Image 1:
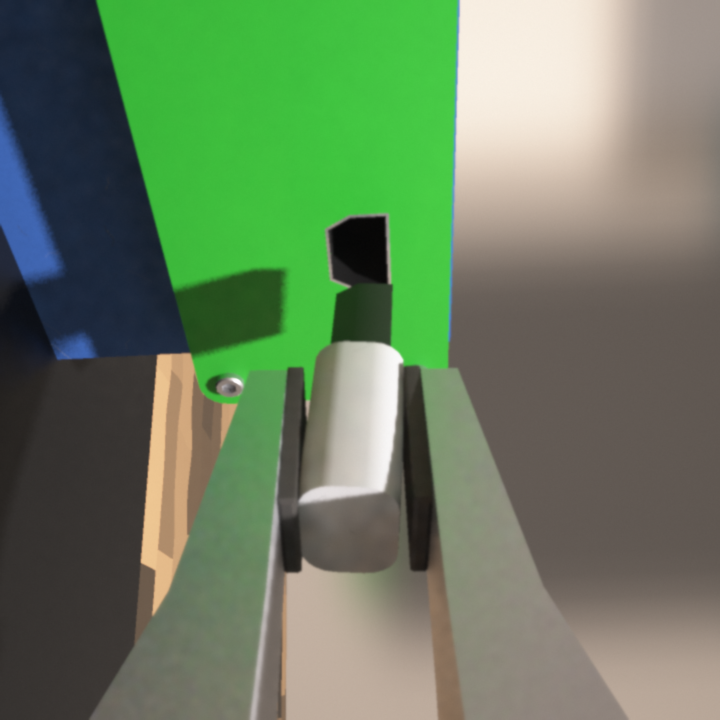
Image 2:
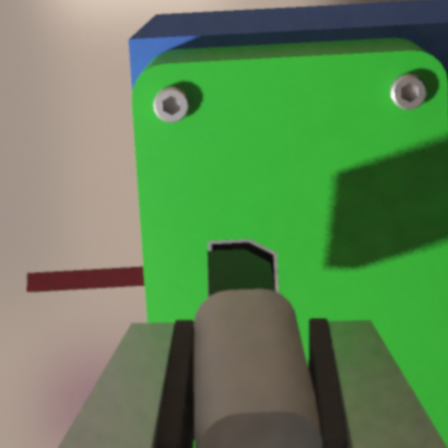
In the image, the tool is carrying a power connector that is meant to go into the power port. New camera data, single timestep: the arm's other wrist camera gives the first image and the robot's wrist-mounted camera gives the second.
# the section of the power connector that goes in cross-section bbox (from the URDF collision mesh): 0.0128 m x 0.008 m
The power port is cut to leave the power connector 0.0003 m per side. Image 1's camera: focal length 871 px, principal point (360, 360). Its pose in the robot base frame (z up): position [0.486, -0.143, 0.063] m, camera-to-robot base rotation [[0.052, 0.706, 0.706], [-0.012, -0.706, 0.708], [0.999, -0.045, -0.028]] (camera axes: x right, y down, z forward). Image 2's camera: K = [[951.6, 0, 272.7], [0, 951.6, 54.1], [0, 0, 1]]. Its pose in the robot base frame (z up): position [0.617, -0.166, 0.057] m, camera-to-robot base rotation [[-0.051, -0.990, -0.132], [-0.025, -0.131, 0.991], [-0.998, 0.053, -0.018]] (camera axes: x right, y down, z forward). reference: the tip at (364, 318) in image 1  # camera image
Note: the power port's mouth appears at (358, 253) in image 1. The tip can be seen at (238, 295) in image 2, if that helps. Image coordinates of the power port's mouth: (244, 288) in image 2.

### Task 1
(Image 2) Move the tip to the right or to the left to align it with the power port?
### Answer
Right
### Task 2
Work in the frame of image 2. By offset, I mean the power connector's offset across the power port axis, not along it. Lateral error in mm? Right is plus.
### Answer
-0.8 mm
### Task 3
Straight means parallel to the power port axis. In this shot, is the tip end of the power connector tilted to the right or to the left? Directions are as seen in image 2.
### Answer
It's tilted to the left.
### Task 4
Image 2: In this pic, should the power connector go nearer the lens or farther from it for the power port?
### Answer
Farther
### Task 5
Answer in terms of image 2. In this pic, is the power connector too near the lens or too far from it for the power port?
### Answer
Too near
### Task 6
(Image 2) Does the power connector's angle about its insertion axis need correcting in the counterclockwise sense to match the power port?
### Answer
Yes.
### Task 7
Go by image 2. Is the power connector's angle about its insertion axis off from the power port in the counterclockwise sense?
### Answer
No.
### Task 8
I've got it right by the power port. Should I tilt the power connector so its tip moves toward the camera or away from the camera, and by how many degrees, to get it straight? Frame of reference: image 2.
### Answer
Tip away from the camera, 3.9°
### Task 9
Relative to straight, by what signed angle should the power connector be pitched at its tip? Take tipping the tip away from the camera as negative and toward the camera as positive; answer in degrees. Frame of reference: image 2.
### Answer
-3.9°
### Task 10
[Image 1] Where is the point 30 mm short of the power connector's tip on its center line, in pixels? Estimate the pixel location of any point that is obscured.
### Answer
(353, 474)
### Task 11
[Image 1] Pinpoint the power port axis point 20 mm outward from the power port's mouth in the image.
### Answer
(360, 345)
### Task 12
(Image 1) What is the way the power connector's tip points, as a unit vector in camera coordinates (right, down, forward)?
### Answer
[0.05, -0.65, 0.75]
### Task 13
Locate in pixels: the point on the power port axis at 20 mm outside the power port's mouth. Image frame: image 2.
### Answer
(243, 351)
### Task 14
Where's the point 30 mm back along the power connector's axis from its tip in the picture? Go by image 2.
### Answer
(254, 434)
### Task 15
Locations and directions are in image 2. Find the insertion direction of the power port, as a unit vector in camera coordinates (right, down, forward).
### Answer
[-0.02, -0.13, 0.99]
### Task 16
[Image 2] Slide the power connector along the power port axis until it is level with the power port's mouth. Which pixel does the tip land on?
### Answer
(239, 265)
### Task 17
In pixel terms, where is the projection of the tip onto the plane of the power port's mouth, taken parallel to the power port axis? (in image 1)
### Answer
(363, 270)
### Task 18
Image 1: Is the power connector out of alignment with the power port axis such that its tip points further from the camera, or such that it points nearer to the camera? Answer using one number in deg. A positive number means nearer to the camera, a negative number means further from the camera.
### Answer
-4.1
